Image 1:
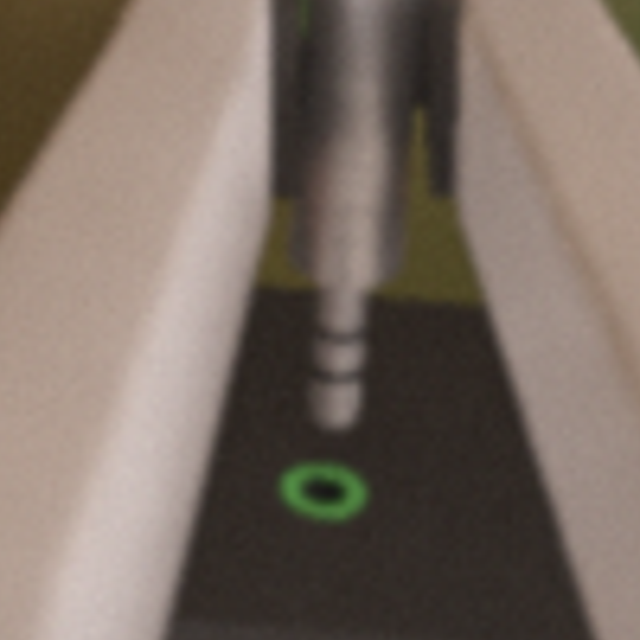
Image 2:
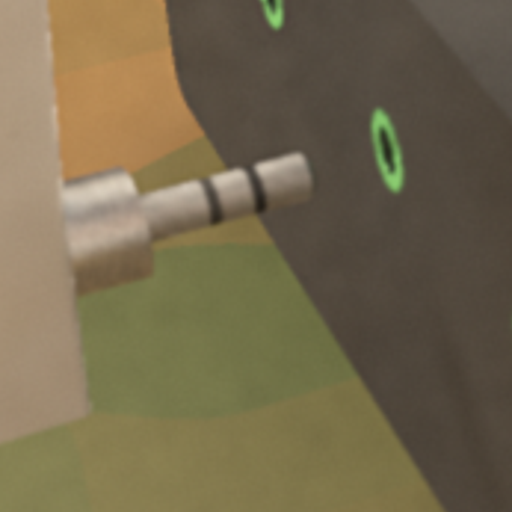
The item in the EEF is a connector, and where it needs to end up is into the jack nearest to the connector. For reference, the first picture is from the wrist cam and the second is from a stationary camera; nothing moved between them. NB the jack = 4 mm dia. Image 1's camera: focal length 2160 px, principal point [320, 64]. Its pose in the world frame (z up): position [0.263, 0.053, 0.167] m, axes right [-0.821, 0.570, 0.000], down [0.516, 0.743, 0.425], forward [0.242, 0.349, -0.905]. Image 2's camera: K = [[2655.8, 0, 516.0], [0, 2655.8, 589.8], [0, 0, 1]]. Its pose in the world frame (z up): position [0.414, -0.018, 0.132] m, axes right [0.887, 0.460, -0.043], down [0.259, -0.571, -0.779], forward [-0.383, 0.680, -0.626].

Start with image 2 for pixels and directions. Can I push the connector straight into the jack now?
Yes. It's lined up and straight, so slide it straight in.
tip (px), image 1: [332, 419]
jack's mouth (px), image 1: [323, 490]
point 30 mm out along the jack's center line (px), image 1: [370, 143]
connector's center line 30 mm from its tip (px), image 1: [361, 56]
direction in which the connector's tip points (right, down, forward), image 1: [-0.07, 0.91, 0.41]
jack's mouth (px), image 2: [387, 150]
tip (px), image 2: [310, 174]
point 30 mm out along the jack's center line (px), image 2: [2, 240]
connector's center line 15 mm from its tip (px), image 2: [122, 225]
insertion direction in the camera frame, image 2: [0.93, -0.26, 0.26]
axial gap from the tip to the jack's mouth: 6.2 mm
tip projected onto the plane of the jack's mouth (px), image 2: [388, 156]
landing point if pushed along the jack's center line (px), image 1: [323, 486]

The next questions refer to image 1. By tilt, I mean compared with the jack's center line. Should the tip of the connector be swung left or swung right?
It should be swung left.

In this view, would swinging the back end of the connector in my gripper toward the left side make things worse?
Yes
